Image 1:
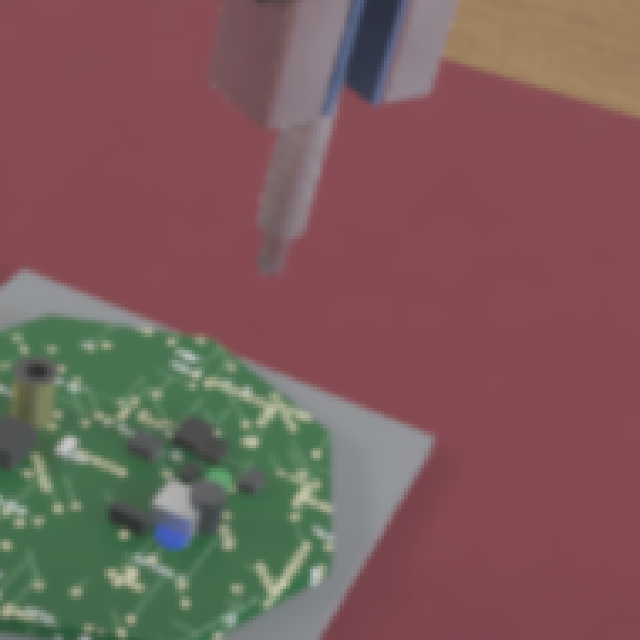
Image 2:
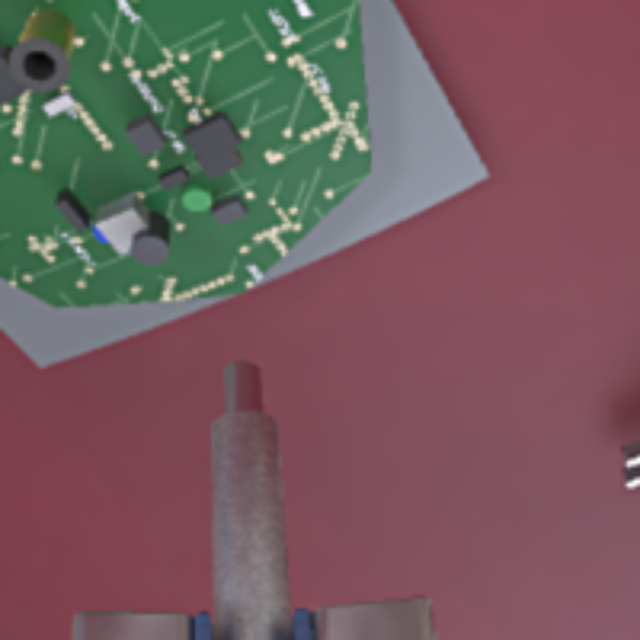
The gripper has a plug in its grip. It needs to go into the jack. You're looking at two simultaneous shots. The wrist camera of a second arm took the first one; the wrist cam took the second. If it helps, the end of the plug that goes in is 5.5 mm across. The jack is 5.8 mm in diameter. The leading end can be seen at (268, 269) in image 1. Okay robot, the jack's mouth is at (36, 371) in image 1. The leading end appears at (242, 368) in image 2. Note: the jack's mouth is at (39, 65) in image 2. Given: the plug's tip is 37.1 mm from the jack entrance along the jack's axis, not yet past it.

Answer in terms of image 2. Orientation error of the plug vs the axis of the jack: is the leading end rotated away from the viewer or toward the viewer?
toward
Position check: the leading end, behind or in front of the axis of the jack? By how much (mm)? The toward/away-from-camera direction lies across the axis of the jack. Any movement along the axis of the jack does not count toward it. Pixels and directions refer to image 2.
behind, 26.5 mm
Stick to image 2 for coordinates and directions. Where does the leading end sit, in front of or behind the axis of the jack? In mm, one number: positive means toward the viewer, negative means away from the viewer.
-26.5
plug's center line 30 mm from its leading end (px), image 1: (301, 141)
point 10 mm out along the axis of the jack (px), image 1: (39, 332)
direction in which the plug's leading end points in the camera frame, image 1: [-0.15, 0.83, 0.54]
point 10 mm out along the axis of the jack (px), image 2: (28, 97)
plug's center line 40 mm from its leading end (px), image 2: (252, 614)
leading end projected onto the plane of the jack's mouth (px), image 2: (235, 214)
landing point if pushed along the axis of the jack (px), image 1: (241, 418)
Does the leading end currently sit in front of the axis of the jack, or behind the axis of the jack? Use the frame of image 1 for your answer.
in front
